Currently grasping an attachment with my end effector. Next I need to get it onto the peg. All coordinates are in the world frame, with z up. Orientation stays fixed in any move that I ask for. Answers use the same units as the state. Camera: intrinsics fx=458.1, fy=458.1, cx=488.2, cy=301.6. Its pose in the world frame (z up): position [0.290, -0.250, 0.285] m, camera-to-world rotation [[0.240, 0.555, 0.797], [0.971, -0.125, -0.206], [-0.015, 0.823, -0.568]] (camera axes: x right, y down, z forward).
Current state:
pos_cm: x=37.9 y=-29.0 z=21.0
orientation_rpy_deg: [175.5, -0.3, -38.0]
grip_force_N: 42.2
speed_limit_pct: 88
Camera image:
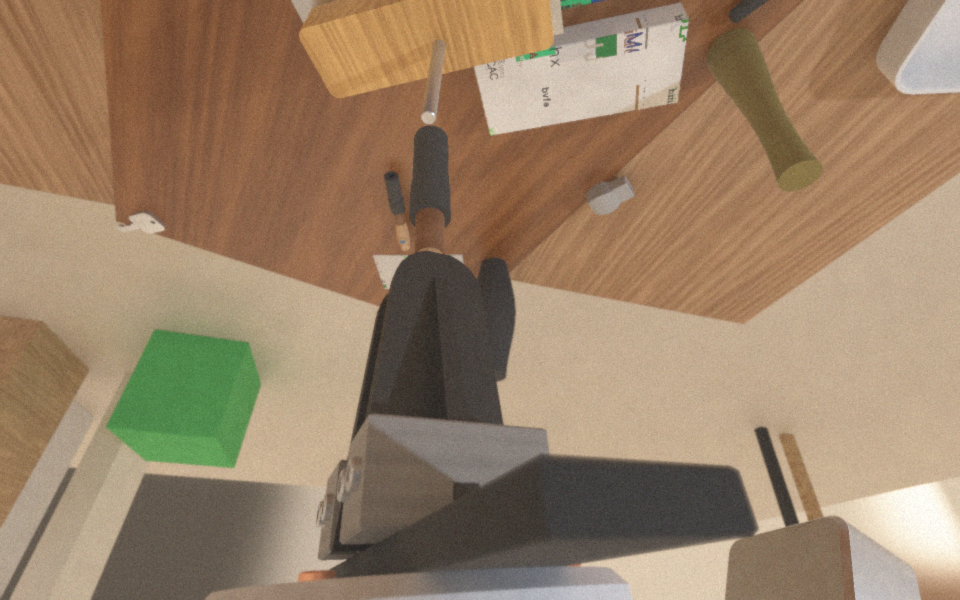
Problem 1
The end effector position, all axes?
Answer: x=37.9 y=-29.0 z=21.0

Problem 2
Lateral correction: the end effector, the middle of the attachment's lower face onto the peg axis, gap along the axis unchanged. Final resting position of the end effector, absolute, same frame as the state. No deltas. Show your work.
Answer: Now at x=37.9 y=-29.0 z=21.0
Move by x=0.0 y=-0.2 z=0.0
x: 37.9 + 0.0 = 37.9
y: -29.0 - 0.2 = -29.2
z: 21.0 + 0.0 = 21.0
Answer: x=37.9 y=-29.2 z=21.0
